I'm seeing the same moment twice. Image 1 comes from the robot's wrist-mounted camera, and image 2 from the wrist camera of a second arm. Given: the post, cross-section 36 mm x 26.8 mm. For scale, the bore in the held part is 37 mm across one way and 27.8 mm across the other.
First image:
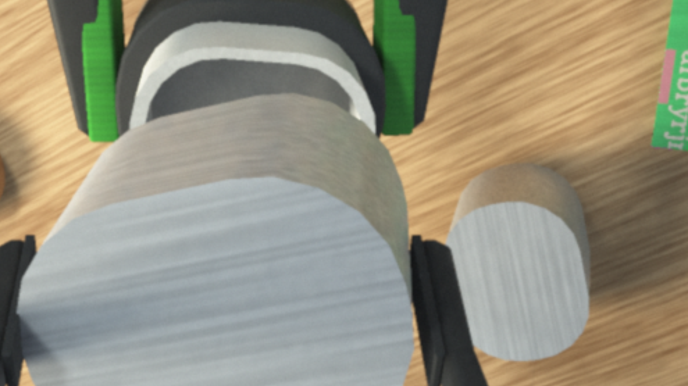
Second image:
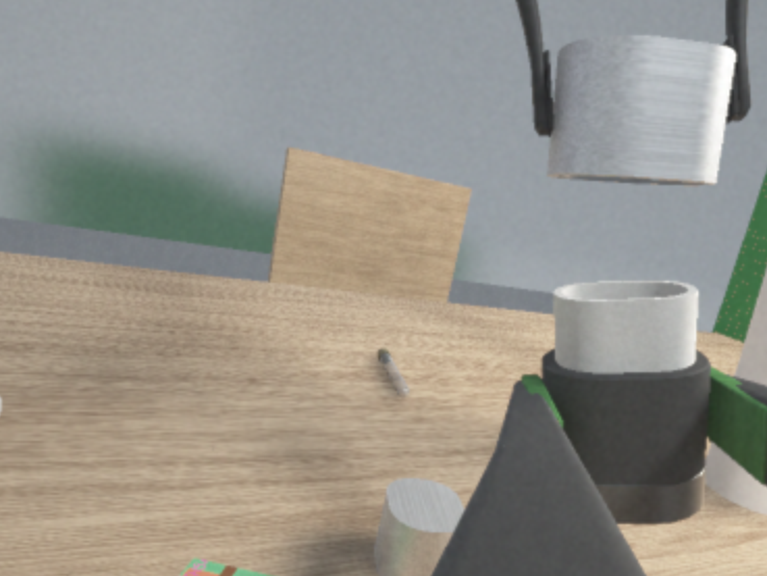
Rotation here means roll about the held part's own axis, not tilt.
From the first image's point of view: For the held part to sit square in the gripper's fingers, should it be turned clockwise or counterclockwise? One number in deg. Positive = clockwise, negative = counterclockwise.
15.1
